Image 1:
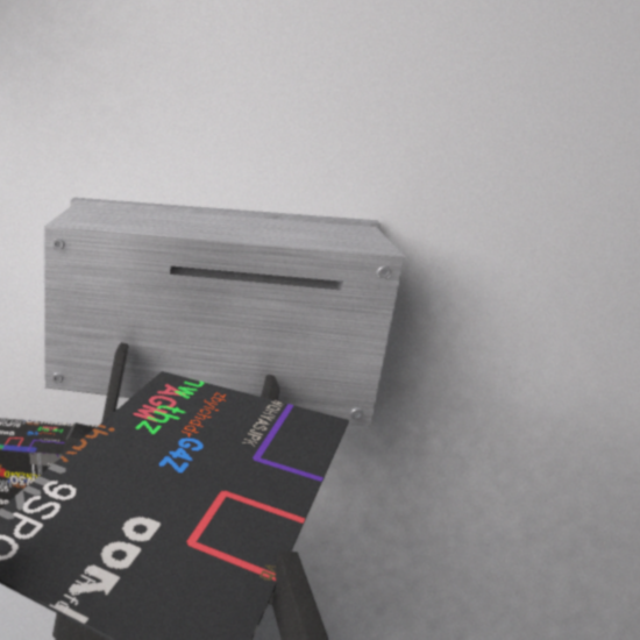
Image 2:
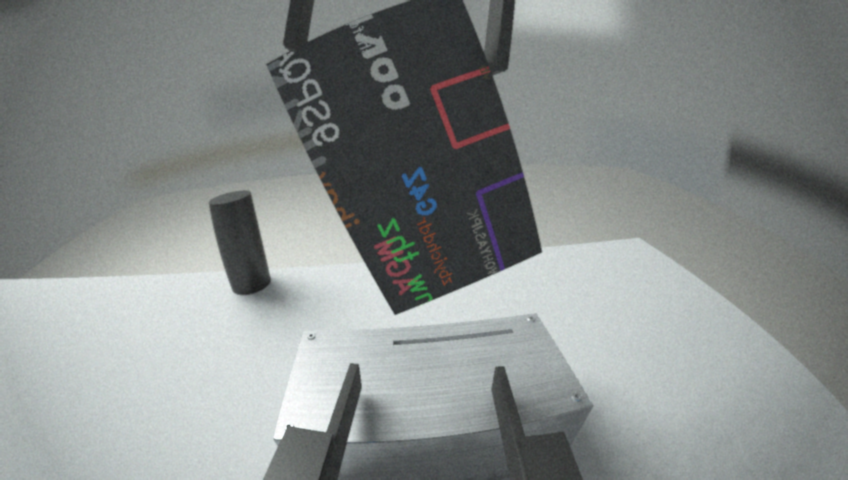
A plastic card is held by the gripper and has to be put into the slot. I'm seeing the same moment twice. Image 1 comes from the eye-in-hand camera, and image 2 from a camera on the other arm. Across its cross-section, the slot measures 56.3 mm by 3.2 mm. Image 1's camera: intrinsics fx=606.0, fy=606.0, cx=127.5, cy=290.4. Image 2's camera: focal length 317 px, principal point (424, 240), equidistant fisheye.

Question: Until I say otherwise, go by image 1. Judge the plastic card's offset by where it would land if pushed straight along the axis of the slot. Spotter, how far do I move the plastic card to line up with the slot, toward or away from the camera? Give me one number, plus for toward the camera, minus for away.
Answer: +20.7 mm
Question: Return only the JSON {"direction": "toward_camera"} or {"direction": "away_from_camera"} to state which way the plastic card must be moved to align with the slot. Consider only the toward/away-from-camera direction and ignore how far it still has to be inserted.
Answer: {"direction": "toward_camera"}
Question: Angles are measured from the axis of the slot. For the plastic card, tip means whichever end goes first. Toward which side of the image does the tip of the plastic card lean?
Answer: Right
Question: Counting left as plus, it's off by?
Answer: 3.8 mm
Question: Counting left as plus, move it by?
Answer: -3.8 mm
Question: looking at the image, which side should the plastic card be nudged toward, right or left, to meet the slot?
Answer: right
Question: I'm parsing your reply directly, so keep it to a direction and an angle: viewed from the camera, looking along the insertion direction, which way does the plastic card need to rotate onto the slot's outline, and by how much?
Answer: clockwise 2.1°
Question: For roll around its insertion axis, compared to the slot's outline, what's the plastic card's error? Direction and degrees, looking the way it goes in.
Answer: Counterclockwise 2.1°
